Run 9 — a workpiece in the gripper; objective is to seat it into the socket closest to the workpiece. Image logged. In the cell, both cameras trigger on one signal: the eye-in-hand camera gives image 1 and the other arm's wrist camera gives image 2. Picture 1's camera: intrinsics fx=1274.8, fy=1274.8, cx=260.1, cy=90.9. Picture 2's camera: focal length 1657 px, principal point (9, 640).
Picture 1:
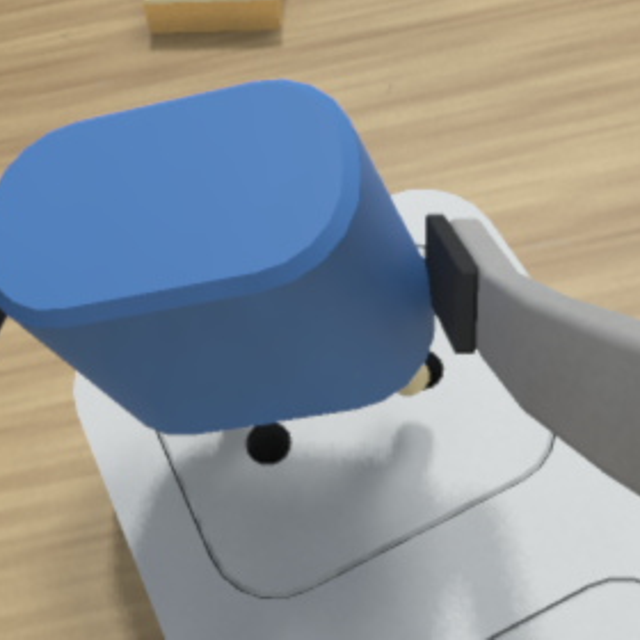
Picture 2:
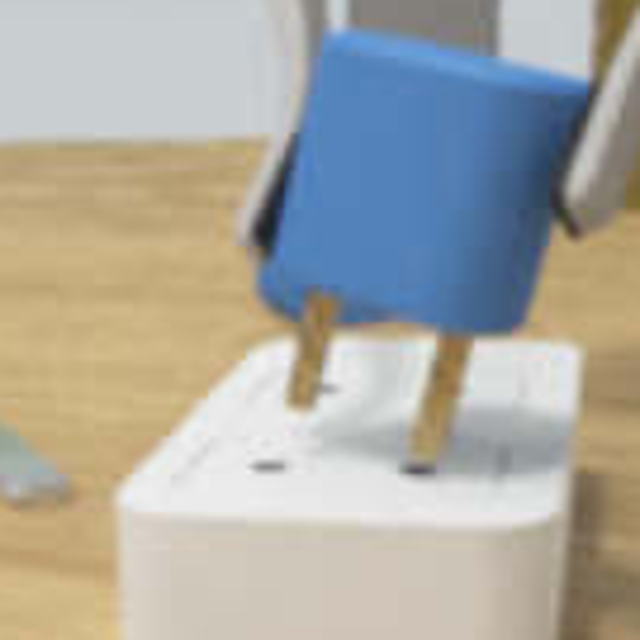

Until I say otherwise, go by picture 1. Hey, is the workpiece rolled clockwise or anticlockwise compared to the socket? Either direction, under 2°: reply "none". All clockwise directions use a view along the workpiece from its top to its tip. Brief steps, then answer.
Across its tip, its midline runs from (223, 408) to (428, 375)
Matched to the socket, that would run from (232, 447) to (415, 336)
So it's rolled about 23° clockwise
=> clockwise

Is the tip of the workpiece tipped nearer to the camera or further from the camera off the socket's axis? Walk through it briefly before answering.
Tip at (323, 392)
30 mm back along its center line: (228, 278)
If it were straight, that would be at (297, 242)
The difference has a component of 19.9 px nearer to the camera
At about 9.52 px/mm, that's 19.9 / 9.52 = 2.1 mm
Its top leans asin(2.1 / 30) = 4° that way, so its tip points further from the camera
=> further

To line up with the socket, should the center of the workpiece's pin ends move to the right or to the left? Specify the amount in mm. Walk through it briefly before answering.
Tip at (323, 392), socket at (345, 405)
Gap along the axis ≈ 4.9 mm
Pushed straight in, it lands at (327, 411)
Its miss has a component of 19.4 px to the left
Scale that way ≈ 9.0 px/mm
Offset = 19.4 / 9.0 = 2.2 mm
=> 2.2 mm right

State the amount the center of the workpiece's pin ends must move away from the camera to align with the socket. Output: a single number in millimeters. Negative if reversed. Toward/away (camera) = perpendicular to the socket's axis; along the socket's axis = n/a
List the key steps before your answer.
Picture 1: tip at (323, 392), socket at (345, 405)
Picture 2: tip at (359, 432), socket at (342, 468)
Let g be the gap along the axis, d the offset away from picture 1's camera, and s the offset to the right in picture 1
s ≈ -2.2 mm
In picture 1 it looks 1.7 mm out along the axis: 0.43 g + 0.9 d + 0.02 s = 1.7
In picture 2 it looks 4.6 mm out along the axis: 0.96 g - 0.24 d + 0.12 s = 4.6
Solving: g = 5.0 mm, d = -0.4 mm
=> 0.4

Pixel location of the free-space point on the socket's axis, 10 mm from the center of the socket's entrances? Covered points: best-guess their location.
(339, 364)

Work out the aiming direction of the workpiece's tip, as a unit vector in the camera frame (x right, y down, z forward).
[0.32, 0.52, 0.79]

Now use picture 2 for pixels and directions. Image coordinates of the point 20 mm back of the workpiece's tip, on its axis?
(399, 279)

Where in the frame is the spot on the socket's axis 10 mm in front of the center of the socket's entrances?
(343, 393)

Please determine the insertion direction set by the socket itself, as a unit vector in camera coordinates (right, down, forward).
[0.06, 0.93, 0.36]

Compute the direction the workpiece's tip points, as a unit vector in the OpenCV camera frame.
[-0.16, 0.89, 0.43]

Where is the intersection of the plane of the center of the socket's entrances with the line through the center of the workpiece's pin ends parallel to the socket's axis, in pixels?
(358, 469)

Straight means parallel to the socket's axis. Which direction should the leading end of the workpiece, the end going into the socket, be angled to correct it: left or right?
right

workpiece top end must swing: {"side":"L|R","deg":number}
{"side":"L","deg":13}
